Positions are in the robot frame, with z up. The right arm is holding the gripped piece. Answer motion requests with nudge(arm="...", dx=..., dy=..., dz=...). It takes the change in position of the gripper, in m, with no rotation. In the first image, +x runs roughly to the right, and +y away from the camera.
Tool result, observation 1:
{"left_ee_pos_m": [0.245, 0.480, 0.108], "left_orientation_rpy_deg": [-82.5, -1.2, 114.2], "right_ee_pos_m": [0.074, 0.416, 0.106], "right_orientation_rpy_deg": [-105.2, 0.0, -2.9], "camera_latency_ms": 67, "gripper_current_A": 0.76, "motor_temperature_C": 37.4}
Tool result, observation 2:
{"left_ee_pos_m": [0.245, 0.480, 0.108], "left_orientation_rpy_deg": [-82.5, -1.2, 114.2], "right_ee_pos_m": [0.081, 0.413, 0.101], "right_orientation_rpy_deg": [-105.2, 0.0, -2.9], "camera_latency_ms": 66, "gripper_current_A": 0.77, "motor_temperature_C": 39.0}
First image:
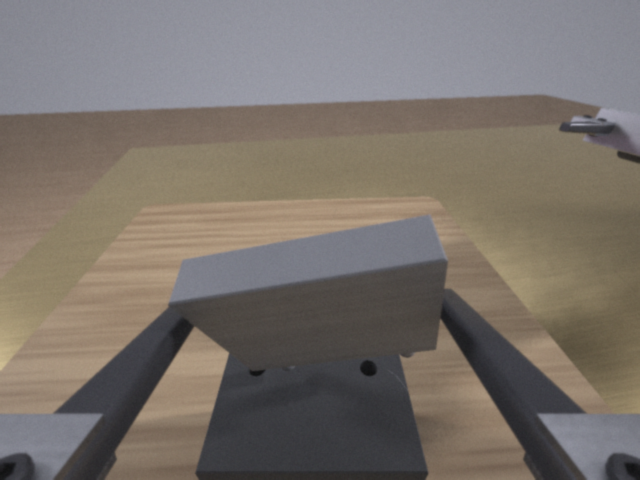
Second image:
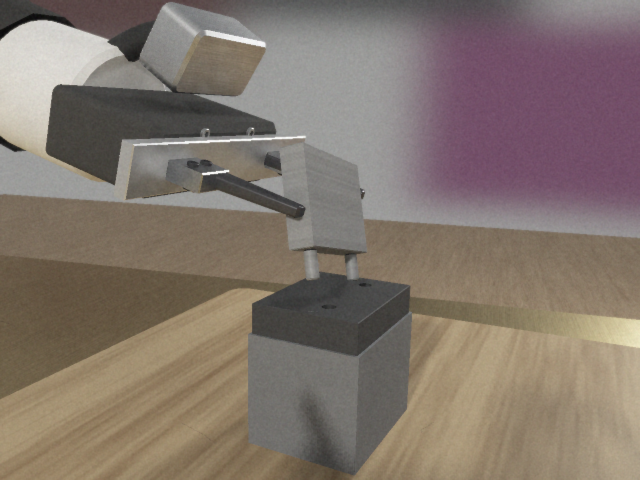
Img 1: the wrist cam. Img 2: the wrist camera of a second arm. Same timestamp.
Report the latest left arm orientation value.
[-82.5, -1.2, 114.2]
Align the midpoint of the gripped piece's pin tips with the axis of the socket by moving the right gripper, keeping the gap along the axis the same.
nudge(arm="right", dx=-0.010, dy=0.002, dz=0.000)
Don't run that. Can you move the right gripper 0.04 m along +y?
nudge(arm="right", dx=0.000, dy=0.040, dz=0.000)
